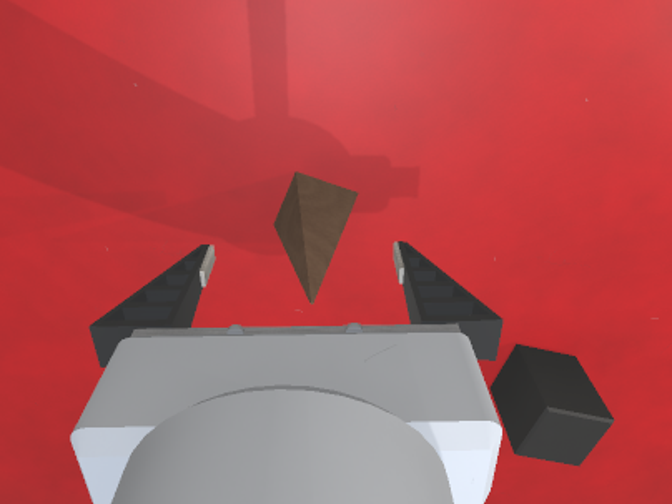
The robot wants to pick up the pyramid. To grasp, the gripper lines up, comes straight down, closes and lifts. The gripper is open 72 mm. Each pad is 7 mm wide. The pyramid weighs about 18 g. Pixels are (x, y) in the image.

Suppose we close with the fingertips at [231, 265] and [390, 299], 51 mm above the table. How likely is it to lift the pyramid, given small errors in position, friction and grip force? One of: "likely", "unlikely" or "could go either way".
likely
